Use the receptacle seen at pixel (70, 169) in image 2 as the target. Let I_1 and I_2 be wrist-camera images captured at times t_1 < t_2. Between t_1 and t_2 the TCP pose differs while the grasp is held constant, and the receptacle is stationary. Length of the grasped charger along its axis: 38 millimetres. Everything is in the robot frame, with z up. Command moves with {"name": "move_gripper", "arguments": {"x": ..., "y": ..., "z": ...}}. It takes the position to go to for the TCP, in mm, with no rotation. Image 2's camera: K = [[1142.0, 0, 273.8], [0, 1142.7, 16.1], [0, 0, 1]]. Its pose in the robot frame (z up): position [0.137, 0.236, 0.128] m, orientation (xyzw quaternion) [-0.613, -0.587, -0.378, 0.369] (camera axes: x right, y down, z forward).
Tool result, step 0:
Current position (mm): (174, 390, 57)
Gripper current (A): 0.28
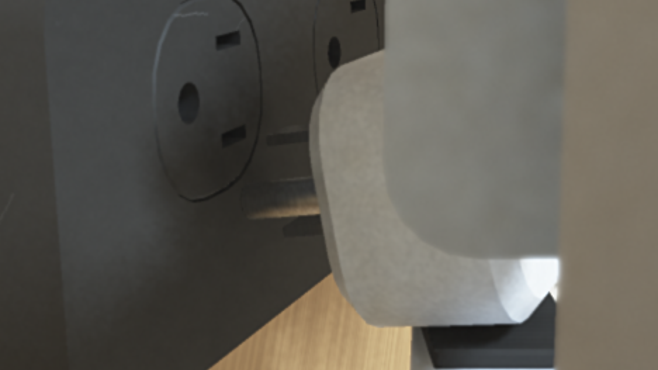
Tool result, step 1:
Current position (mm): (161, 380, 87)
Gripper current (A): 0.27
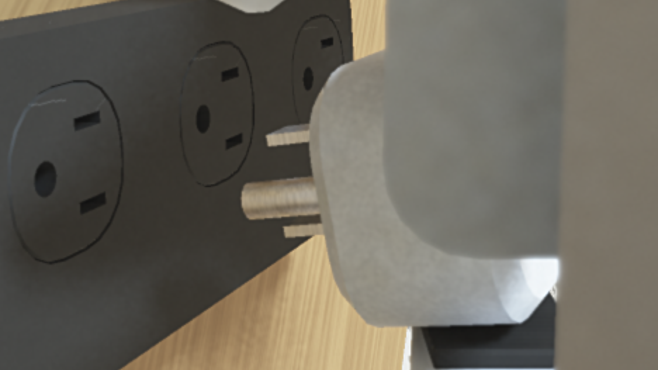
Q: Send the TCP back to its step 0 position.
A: {"name": "move_gripper", "arguments": {"x": 174, "y": 390, "z": 57}}
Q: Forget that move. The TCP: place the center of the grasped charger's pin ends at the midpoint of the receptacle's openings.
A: {"name": "move_gripper", "arguments": {"x": 160, "y": 380, "z": 54}}
